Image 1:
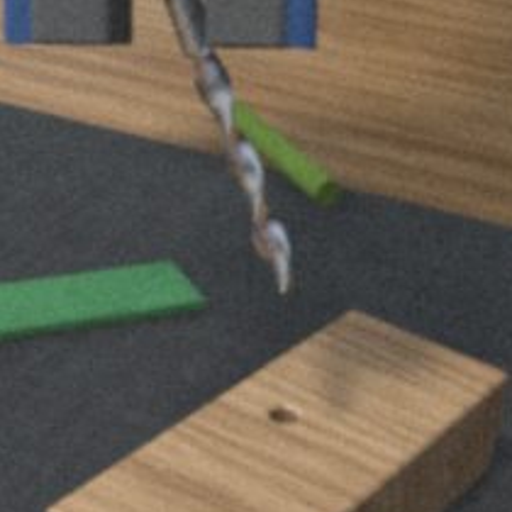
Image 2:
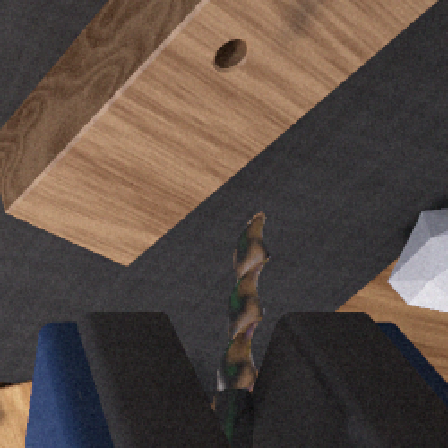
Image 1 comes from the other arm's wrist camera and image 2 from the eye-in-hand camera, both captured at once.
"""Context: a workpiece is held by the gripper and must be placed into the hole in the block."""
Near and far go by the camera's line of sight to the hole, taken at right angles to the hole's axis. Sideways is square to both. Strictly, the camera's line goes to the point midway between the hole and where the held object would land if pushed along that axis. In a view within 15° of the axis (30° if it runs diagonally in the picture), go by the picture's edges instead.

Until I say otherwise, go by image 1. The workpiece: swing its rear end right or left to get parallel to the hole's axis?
Right
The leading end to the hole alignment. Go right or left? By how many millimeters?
Right, 2 mm
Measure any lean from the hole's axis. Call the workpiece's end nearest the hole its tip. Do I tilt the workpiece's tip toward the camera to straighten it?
No.
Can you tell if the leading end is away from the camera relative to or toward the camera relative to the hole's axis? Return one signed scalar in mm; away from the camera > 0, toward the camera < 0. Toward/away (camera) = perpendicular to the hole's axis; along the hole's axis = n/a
-9
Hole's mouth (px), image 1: (284, 414)
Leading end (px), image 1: (286, 285)
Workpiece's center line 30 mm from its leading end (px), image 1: (212, 80)
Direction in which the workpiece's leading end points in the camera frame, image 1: [0.33, 0.84, 0.43]
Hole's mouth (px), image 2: (231, 55)
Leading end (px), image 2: (255, 225)
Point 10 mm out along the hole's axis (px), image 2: (254, 95)
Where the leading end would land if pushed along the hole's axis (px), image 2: (198, 107)
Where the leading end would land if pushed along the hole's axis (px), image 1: (266, 445)
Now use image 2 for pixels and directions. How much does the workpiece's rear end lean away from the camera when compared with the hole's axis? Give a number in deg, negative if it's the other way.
-20.0
